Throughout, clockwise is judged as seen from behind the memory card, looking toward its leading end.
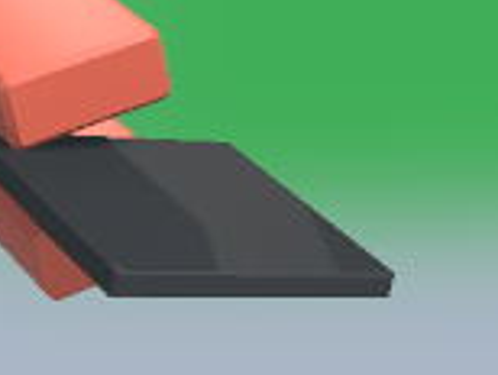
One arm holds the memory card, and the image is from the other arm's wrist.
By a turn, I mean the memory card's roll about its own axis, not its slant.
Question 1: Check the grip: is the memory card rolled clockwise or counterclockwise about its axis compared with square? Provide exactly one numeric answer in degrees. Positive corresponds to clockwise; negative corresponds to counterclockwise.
-23.9
